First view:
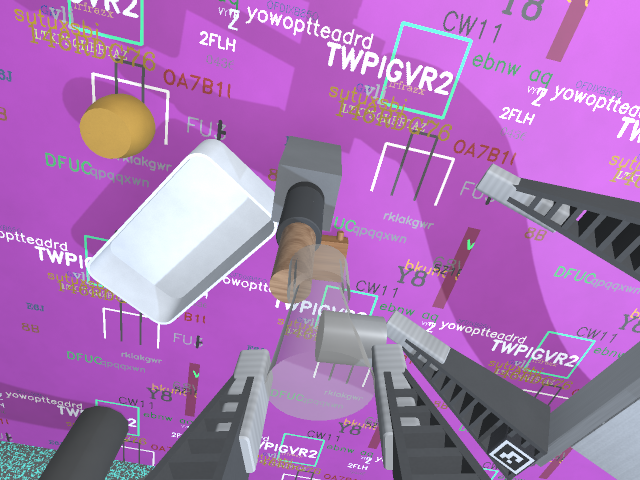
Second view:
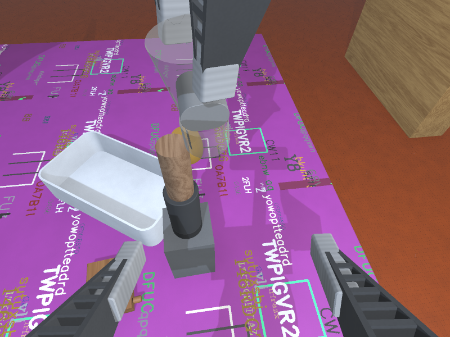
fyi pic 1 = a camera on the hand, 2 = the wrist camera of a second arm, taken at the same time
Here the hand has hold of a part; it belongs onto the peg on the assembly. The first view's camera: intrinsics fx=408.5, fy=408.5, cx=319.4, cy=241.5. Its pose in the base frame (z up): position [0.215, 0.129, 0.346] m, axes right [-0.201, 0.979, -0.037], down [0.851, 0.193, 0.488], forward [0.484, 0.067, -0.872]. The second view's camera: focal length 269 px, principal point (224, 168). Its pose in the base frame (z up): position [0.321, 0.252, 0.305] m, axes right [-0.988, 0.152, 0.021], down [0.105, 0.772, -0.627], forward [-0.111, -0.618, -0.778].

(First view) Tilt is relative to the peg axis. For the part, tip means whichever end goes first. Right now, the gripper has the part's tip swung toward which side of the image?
Left
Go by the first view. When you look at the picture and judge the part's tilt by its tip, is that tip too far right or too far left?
The tip is too far left.
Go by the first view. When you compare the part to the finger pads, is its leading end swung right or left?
left
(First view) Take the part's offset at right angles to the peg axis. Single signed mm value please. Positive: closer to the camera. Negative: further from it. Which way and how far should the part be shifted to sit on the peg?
-20.3
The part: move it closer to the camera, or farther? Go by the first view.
Farther
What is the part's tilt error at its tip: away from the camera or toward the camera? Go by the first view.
The tip is off by 5° toward the camera.
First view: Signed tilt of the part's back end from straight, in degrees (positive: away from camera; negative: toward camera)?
+5°
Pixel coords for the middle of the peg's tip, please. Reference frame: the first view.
(290, 286)
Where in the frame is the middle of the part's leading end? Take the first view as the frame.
(318, 267)
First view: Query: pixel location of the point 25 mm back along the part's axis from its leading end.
(319, 307)
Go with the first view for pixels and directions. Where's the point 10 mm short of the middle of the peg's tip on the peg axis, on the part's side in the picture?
(288, 299)
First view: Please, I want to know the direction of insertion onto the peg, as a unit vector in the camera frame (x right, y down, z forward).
[0.04, -0.49, 0.87]
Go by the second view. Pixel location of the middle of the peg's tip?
(171, 145)
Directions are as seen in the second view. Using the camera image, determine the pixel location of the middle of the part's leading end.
(207, 140)
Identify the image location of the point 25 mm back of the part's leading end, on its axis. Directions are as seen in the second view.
(202, 108)
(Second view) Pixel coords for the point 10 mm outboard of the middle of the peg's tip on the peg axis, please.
(169, 133)
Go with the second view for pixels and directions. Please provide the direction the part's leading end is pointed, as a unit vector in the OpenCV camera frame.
[0.05, 0.56, 0.82]
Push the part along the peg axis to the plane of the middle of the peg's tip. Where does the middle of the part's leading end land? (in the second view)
(207, 153)
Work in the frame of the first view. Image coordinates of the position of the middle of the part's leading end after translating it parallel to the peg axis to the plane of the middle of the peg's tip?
(319, 254)
